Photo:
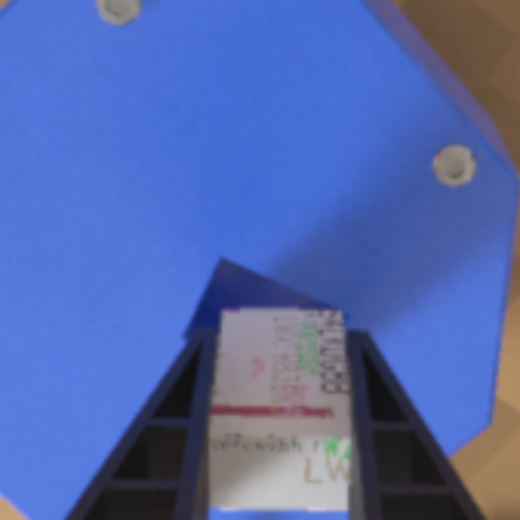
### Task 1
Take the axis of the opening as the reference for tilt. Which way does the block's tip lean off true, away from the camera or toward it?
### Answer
Toward

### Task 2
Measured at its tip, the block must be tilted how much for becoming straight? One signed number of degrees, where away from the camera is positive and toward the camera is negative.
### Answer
+2°

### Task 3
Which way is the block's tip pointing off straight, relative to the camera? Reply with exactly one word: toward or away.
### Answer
toward

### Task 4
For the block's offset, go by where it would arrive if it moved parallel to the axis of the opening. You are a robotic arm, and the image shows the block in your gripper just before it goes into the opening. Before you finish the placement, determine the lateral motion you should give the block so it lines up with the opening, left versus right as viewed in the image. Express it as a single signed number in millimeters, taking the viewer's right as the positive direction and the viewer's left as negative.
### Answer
-3 mm

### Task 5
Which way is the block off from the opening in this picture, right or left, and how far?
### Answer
Right, 3 mm

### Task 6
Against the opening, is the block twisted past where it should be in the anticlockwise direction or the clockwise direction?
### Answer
anticlockwise

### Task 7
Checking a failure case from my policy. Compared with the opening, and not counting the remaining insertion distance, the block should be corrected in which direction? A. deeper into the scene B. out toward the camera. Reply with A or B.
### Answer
B

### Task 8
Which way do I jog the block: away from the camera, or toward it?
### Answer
toward
